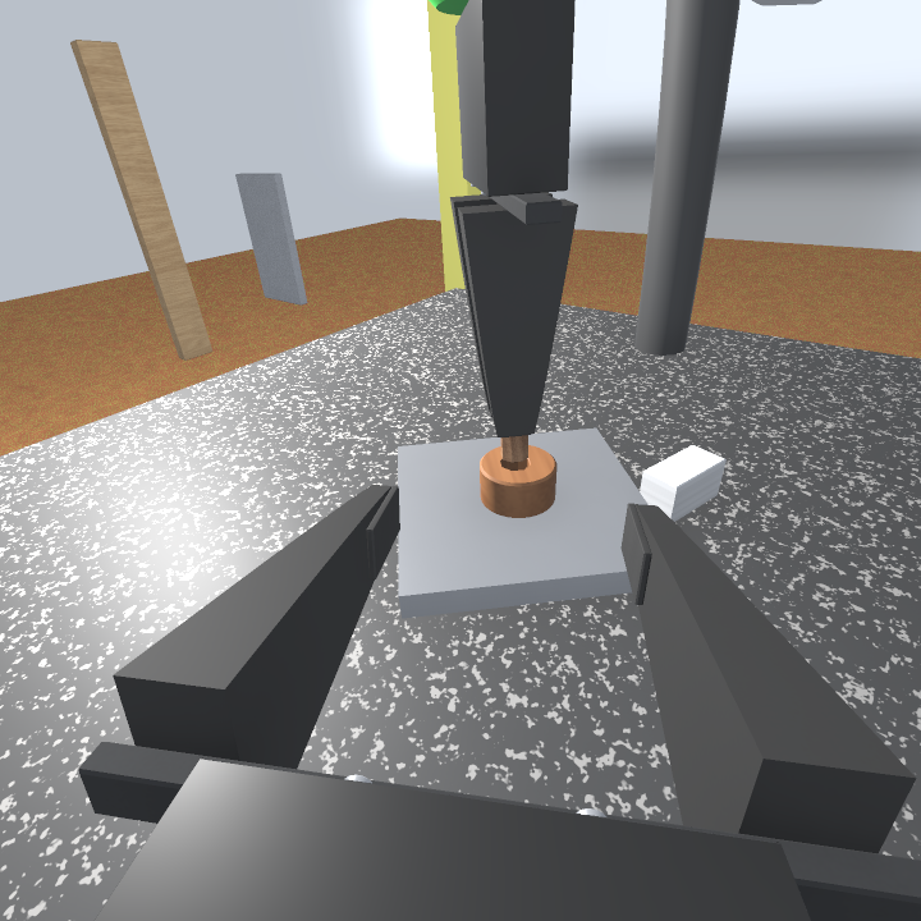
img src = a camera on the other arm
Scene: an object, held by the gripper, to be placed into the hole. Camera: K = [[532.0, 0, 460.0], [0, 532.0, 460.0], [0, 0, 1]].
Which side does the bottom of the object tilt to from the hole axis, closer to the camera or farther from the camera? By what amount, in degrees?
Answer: 6 degrees closer

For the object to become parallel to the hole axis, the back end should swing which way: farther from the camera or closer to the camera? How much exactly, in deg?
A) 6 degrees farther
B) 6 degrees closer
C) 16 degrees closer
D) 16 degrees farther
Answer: B

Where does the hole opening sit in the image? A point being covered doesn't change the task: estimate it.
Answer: [515, 462]

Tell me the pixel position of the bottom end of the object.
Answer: [514, 456]

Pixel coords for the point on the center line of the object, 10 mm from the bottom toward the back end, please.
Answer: [514, 439]

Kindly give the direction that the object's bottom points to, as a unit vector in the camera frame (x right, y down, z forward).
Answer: [0.07, 0.90, 0.44]

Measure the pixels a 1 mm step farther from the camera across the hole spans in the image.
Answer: 1.0

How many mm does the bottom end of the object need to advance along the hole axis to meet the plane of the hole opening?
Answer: 2.9 mm

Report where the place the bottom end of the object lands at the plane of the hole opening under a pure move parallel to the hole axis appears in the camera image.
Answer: [514, 461]

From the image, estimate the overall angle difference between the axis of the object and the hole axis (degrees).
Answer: 6
